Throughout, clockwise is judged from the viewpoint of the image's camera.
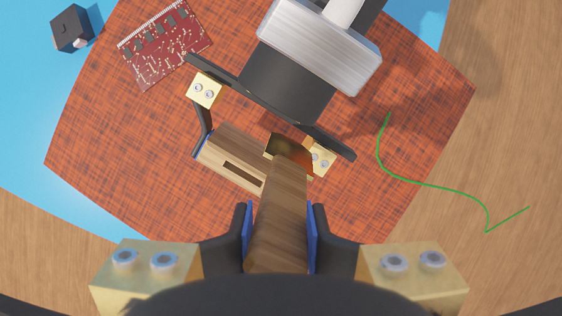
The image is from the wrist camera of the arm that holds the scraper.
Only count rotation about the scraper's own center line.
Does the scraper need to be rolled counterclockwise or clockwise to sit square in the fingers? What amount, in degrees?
Counterclockwise, 27.9°
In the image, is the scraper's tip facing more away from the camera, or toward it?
Away
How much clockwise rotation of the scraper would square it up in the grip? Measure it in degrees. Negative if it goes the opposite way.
-27.9
